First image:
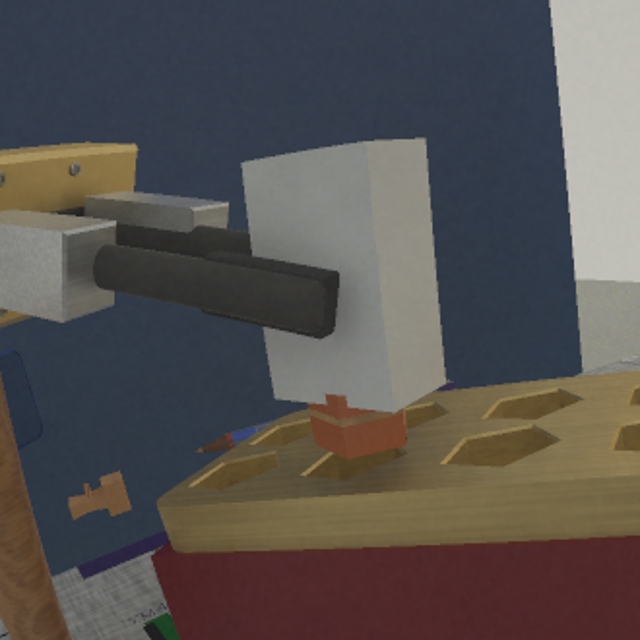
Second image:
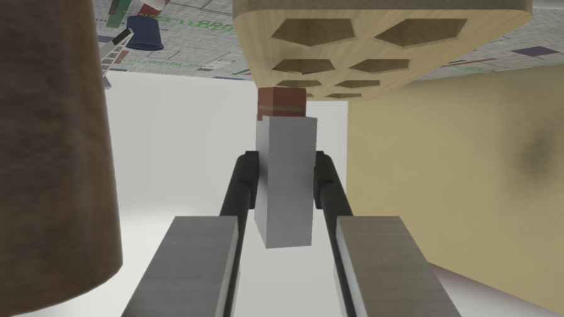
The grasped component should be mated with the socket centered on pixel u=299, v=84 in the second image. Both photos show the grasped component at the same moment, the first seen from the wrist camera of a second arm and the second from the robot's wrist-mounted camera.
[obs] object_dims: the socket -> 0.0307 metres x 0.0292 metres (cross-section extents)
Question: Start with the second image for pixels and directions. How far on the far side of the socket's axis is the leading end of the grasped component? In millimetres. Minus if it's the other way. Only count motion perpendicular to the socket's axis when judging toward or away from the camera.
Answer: -34.9
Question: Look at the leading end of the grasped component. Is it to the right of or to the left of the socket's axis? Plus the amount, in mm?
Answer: Left, 8.1 mm
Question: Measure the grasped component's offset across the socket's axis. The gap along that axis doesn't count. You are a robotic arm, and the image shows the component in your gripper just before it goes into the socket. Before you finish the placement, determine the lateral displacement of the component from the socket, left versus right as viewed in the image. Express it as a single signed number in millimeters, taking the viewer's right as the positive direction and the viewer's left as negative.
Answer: -8.1 mm
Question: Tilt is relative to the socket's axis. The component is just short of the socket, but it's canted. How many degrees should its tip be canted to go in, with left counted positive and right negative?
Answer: +2.1°
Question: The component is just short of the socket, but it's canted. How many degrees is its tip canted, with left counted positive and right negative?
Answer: -2.1°
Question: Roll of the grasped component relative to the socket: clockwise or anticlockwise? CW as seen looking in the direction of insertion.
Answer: Clockwise
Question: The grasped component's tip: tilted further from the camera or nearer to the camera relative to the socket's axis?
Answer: Nearer
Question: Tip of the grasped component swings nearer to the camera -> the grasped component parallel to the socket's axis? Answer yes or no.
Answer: No
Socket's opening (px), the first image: (500, 445)
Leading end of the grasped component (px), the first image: (365, 439)
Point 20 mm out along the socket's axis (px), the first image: (486, 374)
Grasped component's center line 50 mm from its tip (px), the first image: (341, 257)
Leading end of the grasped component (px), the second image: (284, 88)
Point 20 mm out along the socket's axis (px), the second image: (299, 116)
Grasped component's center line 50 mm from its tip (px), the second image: (281, 182)
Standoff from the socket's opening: 8.5 mm
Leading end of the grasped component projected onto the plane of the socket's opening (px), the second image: (284, 72)
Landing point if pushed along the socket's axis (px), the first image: (373, 468)
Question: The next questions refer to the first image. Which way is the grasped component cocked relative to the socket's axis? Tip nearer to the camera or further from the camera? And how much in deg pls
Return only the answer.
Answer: Further, 4.8°
